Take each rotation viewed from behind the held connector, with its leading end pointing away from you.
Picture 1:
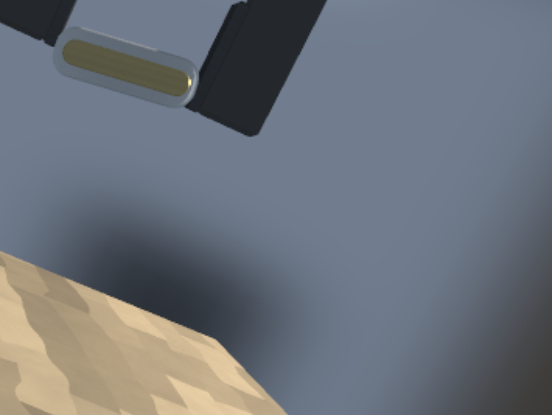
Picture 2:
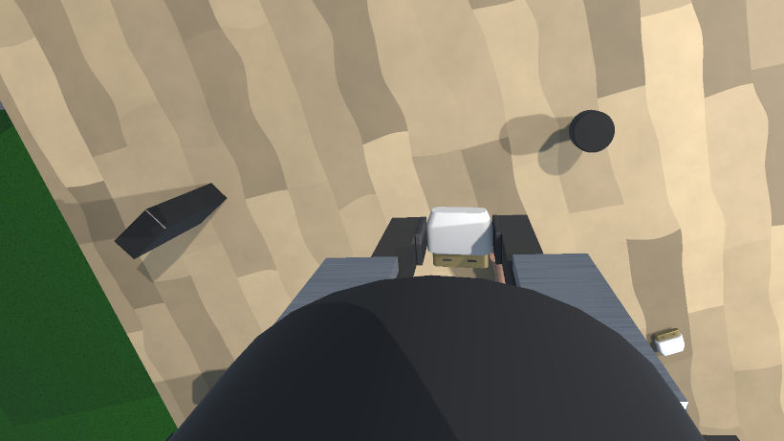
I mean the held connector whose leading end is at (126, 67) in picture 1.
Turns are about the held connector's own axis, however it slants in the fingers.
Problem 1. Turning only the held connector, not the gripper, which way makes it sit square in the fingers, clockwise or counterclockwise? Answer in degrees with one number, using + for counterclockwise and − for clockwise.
7.6
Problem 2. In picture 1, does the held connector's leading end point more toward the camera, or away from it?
toward
